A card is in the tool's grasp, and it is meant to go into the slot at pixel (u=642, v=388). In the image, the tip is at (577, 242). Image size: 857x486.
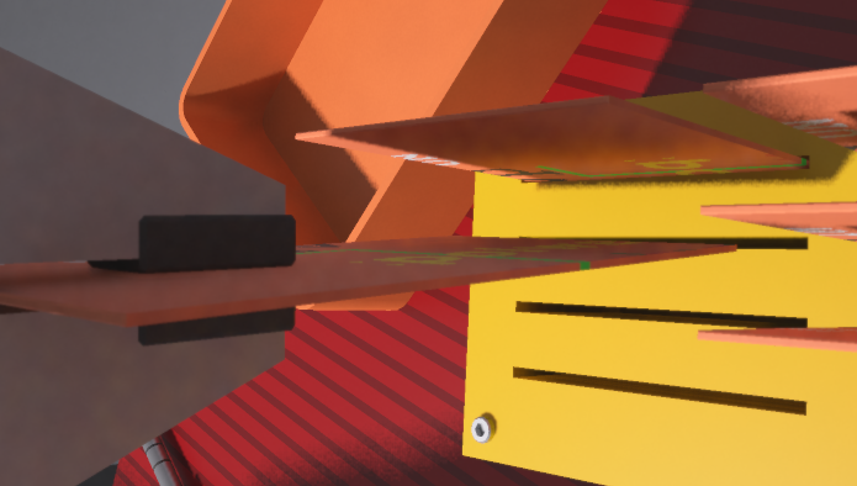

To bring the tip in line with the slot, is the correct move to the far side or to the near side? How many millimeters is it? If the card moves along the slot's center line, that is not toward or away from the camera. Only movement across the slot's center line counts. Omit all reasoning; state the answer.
2.0 mm to the near side
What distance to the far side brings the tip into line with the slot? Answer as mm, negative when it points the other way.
-2.0
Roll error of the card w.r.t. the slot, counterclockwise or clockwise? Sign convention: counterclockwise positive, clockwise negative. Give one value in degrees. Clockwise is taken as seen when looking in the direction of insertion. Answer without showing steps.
-1
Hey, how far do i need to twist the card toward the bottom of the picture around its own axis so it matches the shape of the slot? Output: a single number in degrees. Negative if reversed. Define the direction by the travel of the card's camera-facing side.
-1
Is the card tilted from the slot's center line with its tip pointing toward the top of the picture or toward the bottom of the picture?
up
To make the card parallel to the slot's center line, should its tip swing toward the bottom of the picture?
yes
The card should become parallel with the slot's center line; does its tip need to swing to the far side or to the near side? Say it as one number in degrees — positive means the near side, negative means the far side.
-1
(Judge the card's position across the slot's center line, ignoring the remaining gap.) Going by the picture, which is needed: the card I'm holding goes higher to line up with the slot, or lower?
lower
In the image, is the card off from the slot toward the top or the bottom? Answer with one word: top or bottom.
top
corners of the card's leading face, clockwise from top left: (459, 235), (727, 244), (727, 251), (459, 240)
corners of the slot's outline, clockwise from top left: (514, 366), (804, 401), (804, 415), (514, 377)
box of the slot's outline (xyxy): [514, 366, 804, 415]
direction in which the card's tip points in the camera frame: [0.66, -0.01, 0.76]
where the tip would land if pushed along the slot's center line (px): (629, 248)
